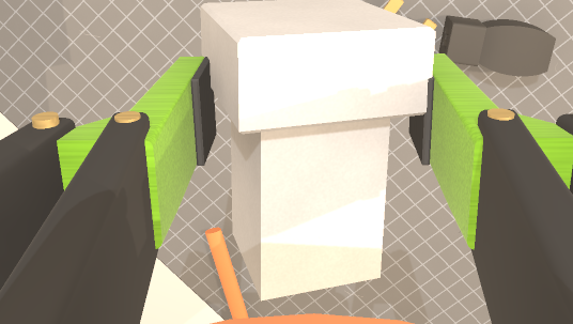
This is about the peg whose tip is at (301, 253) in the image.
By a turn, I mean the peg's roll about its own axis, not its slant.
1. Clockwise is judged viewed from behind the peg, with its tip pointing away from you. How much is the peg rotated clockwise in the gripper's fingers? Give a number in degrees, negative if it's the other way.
-19.6

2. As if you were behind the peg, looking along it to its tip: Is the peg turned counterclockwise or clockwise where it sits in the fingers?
counterclockwise

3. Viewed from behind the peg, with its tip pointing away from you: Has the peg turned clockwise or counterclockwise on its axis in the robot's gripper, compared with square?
counterclockwise

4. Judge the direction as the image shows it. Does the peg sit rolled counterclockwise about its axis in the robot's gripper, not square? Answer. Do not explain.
yes
